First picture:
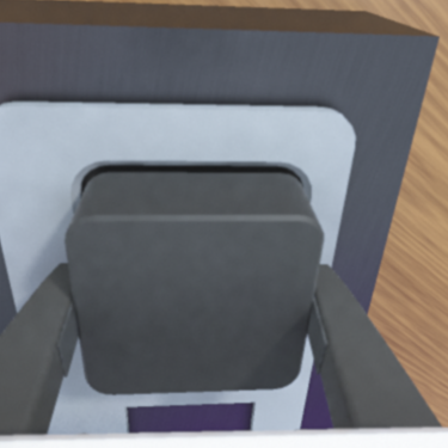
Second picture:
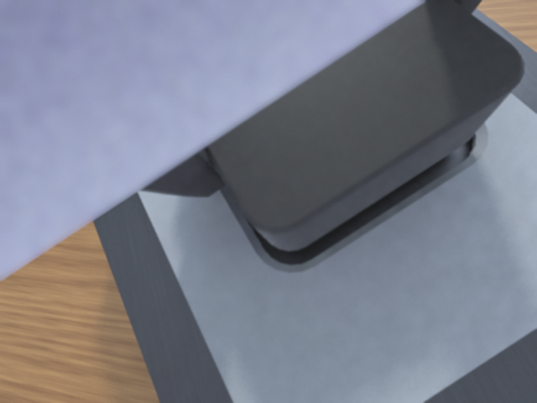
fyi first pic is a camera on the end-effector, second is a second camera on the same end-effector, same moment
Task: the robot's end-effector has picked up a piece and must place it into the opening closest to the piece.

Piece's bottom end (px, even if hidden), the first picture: x=195, y=260
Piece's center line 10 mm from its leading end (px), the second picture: x=314, y=90
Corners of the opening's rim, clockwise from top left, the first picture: x=74, y=166, x=309, y=168, x=284, y=333, x=95, y=337
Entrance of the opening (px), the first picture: x=193, y=260
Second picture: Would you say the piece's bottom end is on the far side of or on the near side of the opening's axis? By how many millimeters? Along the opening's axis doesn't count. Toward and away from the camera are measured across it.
1.3 mm to the far side
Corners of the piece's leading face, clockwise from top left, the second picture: x=186, y=100, x=340, y=1, x=480, y=130, x=282, y=257
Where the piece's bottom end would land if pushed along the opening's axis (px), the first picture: x=195, y=257
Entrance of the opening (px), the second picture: x=316, y=120
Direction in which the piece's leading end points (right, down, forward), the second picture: [0.19, 0.31, 0.93]
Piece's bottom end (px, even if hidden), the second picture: x=315, y=113
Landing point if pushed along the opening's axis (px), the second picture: x=315, y=116
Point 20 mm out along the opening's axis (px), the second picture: x=312, y=69
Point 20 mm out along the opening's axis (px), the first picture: x=193, y=310
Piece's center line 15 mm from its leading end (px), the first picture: x=195, y=296
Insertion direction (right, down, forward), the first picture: [-0.07, -0.44, 0.89]
